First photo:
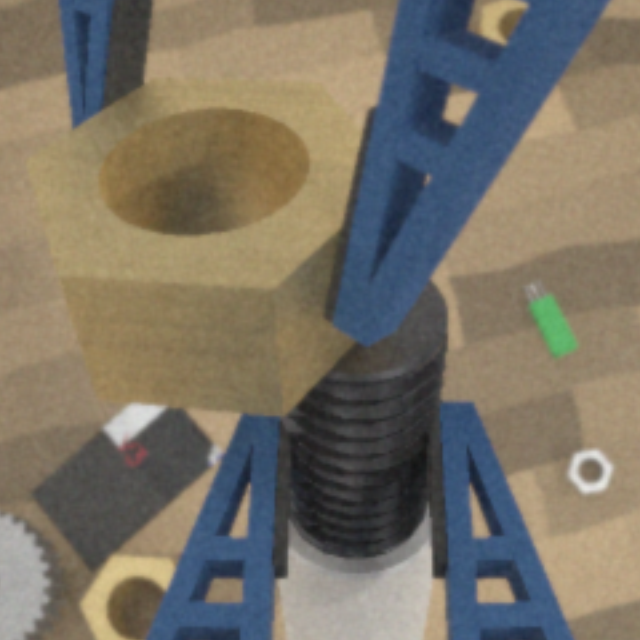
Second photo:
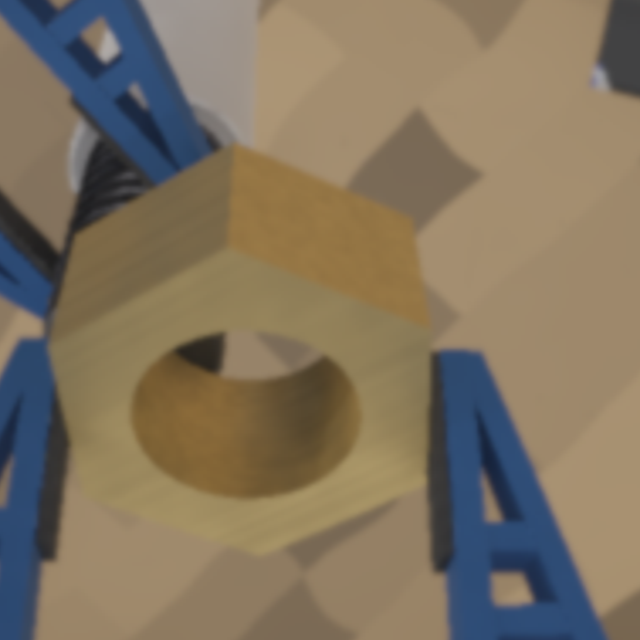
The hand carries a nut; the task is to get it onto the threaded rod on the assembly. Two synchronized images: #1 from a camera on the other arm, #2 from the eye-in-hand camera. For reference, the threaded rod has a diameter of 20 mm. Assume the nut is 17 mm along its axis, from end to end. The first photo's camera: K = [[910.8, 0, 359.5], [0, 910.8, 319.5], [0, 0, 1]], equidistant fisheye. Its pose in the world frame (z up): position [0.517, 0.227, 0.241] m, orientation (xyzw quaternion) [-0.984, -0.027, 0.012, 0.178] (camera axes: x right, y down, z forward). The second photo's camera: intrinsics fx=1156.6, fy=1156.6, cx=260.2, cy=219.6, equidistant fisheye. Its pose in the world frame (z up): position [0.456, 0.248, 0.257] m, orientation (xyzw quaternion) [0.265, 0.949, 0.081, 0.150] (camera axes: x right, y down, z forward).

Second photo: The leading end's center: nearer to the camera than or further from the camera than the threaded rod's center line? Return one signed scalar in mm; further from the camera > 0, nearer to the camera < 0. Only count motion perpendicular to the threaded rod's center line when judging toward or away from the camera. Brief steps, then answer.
The second photo: leading end at x=249, y=302, threaded rod at x=130, y=359
The first photo: leading end at x=220, y=294, threaded rod at x=358, y=309
Let g be the gap along the axis, d the offset away from the second photo's camera, and s the offset to the right in the second photo
s ≈ 11.5 mm
In the second photo it looks -7.3 mm out along the axis: 0.65 g + 0.75 d - 0.05 s = -7.3
In the first photo it looks -14.9 mm across the axis (right is positive): 0.7 d - 0.71 s = -14.9
Solving: g = 0.8 mm, d = -9.6 mm
Final answer: -9.6
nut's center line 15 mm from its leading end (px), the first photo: x=205, y=182
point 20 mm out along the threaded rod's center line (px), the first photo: x=360, y=155
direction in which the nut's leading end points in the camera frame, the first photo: [-0.01, 0.69, 0.72]
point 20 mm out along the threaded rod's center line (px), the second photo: x=109, y=499
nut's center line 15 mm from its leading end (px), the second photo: x=246, y=405
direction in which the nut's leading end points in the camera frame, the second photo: [0.01, -0.55, 0.83]
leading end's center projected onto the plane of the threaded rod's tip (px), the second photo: x=249, y=297
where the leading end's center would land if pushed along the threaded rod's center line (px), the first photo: x=220, y=299
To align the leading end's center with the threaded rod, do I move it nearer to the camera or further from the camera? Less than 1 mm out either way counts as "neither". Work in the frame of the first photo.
nearer
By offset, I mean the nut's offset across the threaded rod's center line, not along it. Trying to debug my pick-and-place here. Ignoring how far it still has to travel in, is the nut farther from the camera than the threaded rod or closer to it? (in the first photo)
Farther
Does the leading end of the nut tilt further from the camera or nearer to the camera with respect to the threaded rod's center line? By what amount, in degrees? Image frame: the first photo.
0°
